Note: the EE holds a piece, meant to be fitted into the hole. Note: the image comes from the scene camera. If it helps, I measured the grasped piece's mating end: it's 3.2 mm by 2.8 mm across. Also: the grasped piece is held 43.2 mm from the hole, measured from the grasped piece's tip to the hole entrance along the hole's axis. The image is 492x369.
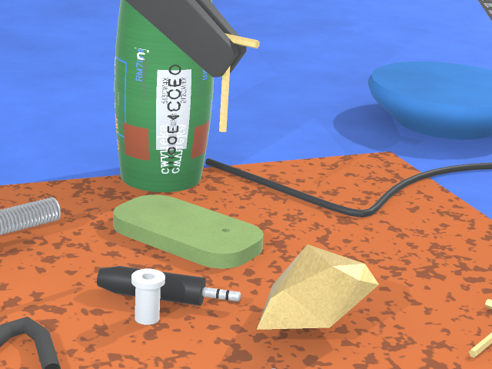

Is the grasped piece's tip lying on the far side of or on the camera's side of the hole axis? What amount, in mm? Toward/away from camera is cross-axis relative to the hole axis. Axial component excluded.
Camera's side, 1 mm

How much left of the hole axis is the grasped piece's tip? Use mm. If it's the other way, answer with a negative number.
4

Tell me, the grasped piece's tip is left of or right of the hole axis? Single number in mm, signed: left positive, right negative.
4

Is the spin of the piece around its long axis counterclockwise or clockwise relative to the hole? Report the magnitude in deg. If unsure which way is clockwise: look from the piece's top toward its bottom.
Hard to tell from this view: probably between 33 deg clockwise and 24 deg counterclockwise. A closer look or another angle would help.

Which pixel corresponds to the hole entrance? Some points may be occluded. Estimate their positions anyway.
x=225, y=230

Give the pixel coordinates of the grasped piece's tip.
x=222, y=131

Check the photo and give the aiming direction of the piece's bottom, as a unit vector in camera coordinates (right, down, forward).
[-0.06, 0.92, 0.38]

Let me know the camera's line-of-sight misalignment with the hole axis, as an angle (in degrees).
65 deg

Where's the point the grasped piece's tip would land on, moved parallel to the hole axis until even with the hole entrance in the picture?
x=217, y=230

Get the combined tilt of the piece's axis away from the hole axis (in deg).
0 deg

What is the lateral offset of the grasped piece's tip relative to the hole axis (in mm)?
4 mm
